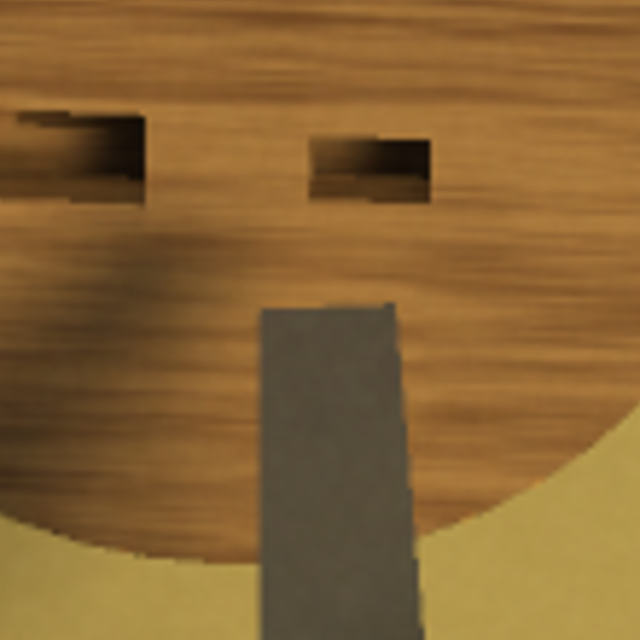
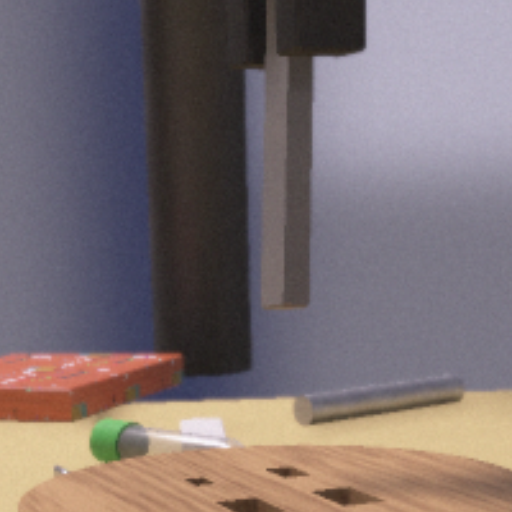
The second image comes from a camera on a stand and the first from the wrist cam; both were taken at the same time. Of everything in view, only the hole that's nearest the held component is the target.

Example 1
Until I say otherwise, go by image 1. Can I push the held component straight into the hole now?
No. Tilt the held component's back end 7.0 degrees to the left and 4.5 degrees nearer to the camera, pivoting on its leading end. Twist it 2.6 degrees clockwise, as seen from its back end. Move the held component 0.06 cm to the right. Then slide it straight in.
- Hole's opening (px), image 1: (369, 170)
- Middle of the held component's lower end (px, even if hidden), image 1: (328, 335)
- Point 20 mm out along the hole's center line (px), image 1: (348, 282)
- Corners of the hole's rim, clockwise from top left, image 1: (308, 135), (431, 140), (430, 204), (308, 199)
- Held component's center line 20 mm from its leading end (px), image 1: (336, 514)
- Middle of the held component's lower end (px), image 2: (284, 308)
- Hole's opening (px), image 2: (287, 472)
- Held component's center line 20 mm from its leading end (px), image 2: (286, 190)
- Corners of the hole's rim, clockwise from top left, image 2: (263, 469), (290, 466), (312, 475), (284, 478)
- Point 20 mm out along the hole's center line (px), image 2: (284, 357)
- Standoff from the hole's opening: 2.84 cm
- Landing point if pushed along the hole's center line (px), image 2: (289, 472)
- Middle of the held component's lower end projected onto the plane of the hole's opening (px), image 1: (361, 169)
